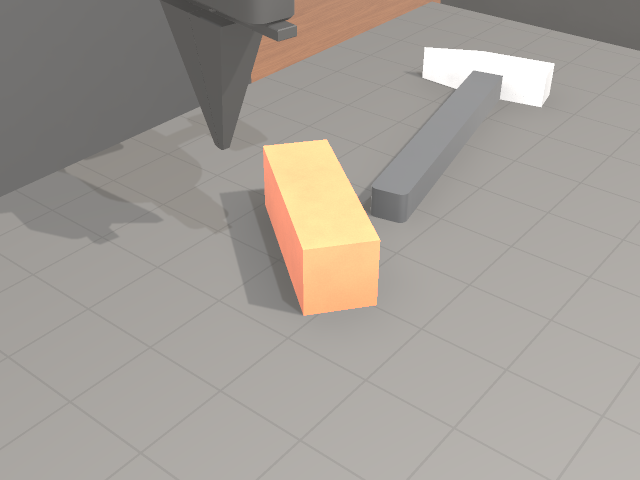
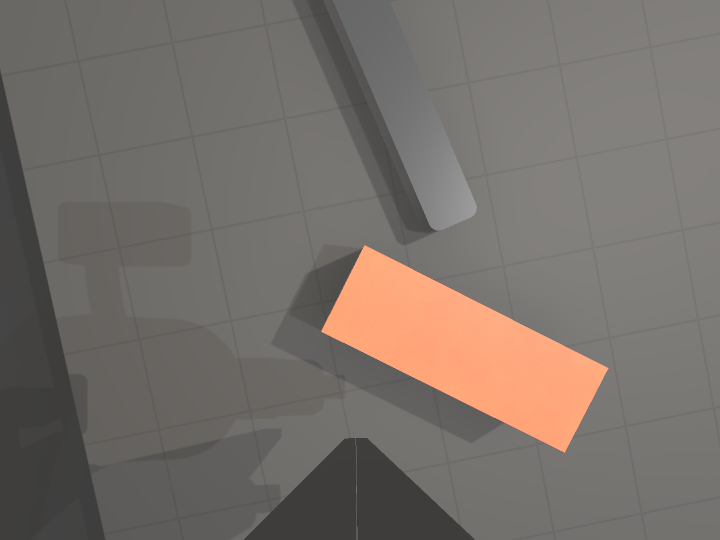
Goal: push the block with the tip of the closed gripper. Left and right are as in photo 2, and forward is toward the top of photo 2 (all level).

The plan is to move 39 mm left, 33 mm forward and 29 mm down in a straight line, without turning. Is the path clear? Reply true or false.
true
